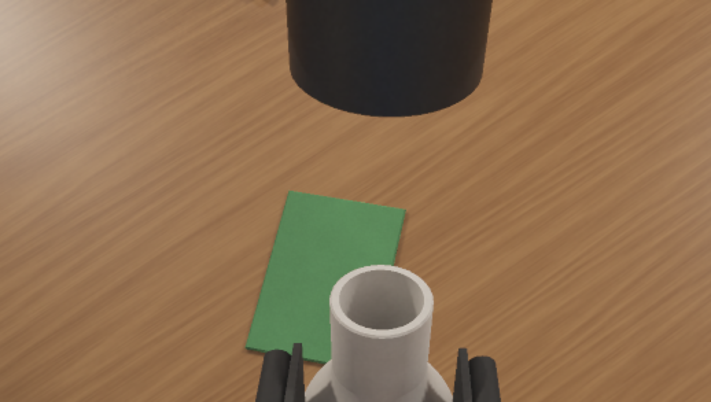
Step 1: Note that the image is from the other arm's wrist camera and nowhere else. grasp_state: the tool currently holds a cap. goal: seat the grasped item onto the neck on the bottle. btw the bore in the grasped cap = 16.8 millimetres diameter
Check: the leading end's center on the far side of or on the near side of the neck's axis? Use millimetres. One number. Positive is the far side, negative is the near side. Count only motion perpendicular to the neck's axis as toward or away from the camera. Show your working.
Leading end at (386, 67), neck at (381, 298)
Gap along the axis ≈ 39.6 mm
Pushed straight on, it lands at (379, 316)
Its miss has a component of 17.8 px to the near side
Scale that way ≈ 4.8 px/mm
Offset = 17.8 / 4.8 = 3.7 mm
Answer: -3.7
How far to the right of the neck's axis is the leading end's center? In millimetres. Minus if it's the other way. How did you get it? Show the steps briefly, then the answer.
Leading end at (386, 67), neck at (381, 298)
Gap along the axis ≈ 39.6 mm
Pushed straight on, it lands at (379, 316)
Its miss has a component of 1.9 px left
Scale that way ≈ 6.74 px/mm
Offset = 1.9 / 6.74 = 0.3 mm
Answer: -0.3
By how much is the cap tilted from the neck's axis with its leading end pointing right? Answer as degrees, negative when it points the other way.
-1
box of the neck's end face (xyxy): [329, 263, 433, 336]
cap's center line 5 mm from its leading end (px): (387, 23)
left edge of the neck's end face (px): (329, 297)
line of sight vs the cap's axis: 62 degrees
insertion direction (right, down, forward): [-0.01, 0.69, 0.73]
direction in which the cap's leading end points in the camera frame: [-0.02, 0.69, 0.72]
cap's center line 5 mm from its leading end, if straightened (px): (387, 23)
